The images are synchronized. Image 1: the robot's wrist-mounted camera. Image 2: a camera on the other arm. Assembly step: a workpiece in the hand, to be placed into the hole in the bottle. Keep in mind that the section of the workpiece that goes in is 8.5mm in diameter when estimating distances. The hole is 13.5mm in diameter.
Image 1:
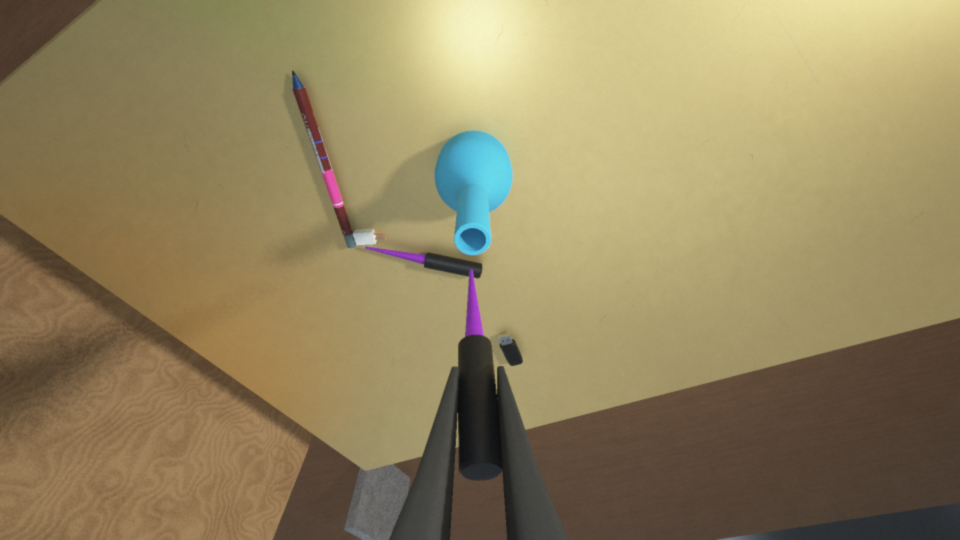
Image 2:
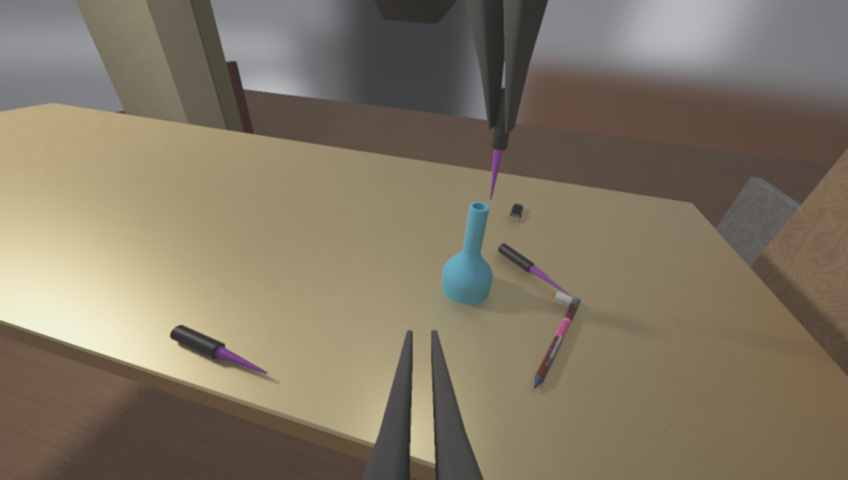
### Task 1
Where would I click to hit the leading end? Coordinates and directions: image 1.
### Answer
(470,270)
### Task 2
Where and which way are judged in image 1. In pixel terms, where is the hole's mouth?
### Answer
(472,240)
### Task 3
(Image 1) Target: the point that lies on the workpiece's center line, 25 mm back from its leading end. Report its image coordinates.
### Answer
(472,302)
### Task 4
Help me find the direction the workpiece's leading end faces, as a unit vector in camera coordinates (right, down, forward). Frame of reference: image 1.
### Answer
[-0.05, -0.60, 0.80]
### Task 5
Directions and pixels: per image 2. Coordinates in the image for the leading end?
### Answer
(490,199)
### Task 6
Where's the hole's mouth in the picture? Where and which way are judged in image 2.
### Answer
(479,206)
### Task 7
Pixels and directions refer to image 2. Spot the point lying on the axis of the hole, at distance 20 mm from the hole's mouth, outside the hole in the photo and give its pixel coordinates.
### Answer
(483,187)
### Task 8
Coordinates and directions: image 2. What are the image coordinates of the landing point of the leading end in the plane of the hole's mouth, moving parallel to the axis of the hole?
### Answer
(490,200)
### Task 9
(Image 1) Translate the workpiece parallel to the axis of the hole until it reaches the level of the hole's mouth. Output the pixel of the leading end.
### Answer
(470,269)
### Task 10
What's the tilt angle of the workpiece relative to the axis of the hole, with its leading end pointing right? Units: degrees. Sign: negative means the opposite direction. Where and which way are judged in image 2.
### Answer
1
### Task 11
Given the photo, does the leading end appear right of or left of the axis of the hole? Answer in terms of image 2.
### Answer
Right
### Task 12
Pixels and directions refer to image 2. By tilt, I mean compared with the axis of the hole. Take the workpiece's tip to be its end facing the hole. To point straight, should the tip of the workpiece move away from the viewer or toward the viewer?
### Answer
away
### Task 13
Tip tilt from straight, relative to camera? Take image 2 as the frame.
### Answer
3° toward the camera.
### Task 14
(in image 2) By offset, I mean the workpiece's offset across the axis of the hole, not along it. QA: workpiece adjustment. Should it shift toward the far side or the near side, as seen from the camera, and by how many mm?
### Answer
Near side, 15.2 mm
